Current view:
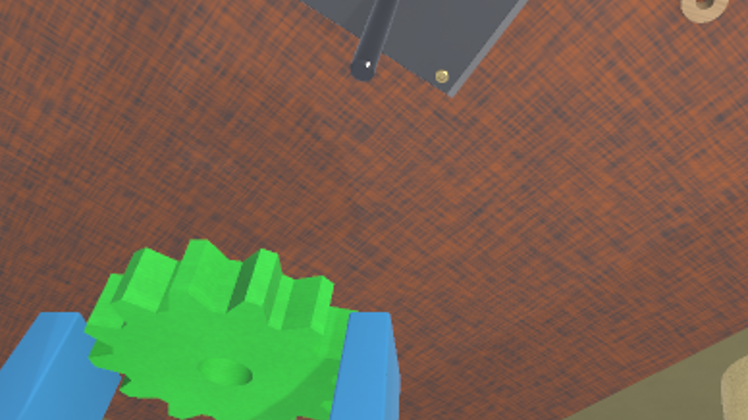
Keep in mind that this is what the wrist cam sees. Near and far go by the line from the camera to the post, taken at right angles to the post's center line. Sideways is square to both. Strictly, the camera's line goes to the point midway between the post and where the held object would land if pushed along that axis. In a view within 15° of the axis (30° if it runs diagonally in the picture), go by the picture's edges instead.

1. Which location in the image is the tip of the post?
x=361, y=72
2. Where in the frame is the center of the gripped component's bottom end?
x=241, y=322
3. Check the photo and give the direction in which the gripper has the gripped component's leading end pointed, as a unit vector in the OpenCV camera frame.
[0.02, -0.77, 0.64]
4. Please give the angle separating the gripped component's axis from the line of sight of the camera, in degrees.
57.6°
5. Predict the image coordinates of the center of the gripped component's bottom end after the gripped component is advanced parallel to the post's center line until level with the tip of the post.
x=349, y=54
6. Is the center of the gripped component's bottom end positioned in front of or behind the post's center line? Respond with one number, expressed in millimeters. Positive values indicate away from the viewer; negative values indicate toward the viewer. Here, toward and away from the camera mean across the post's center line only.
-3.4
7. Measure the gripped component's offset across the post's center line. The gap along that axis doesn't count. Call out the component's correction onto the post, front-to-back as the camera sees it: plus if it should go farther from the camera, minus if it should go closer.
+3.4 mm
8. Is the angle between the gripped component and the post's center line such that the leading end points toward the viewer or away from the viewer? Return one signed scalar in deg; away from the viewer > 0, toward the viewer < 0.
-3.7
